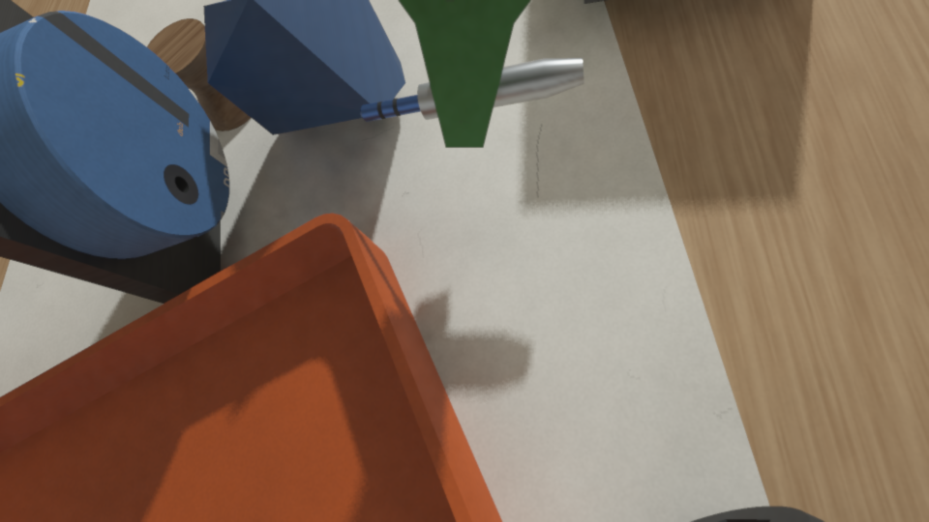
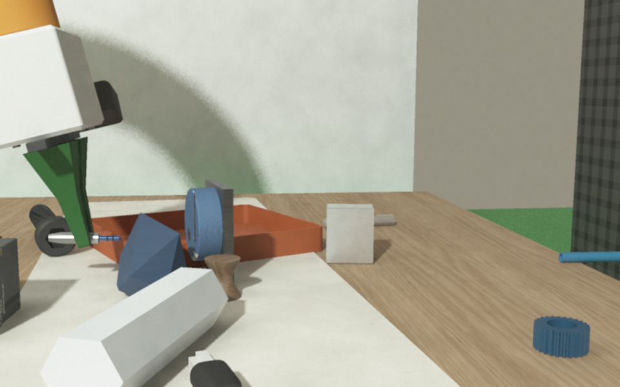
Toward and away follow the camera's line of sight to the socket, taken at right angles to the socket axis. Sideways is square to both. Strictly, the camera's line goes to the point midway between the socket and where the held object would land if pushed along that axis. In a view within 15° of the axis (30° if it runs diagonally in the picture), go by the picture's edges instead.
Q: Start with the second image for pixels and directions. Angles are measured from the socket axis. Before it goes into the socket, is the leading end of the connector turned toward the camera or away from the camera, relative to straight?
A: toward

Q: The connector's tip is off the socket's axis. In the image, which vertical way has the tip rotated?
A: Down
